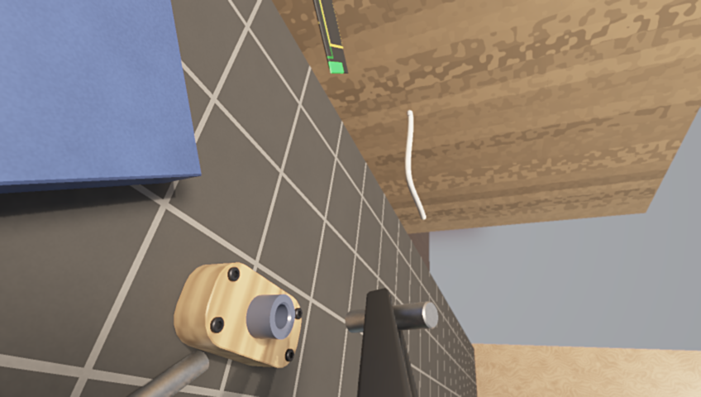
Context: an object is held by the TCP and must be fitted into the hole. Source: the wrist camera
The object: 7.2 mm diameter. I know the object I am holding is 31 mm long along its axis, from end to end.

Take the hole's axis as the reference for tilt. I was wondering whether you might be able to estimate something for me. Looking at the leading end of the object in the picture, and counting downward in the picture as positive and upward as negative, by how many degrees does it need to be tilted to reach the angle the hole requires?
-4°
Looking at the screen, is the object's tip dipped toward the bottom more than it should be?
Yes
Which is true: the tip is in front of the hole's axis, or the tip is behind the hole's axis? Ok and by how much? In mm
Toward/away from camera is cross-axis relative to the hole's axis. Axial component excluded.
Behind, 2.6 mm
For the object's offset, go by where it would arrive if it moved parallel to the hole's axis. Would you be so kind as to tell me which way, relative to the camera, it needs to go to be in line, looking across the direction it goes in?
Toward the camera
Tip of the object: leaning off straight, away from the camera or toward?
Away
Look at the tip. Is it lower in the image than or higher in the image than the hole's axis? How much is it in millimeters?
Lower, 1.5 mm
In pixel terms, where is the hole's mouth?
[283, 316]
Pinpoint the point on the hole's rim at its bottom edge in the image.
[282, 329]
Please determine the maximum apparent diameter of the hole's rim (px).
25 px
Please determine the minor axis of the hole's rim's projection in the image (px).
14 px
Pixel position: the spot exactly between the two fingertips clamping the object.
[384, 308]
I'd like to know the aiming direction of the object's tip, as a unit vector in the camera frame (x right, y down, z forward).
[-0.71, 0.28, 0.64]
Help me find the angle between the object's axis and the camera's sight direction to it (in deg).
45°
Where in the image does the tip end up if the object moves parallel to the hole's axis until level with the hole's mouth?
[287, 320]
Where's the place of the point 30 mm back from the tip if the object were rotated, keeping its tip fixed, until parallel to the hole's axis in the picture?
[444, 322]
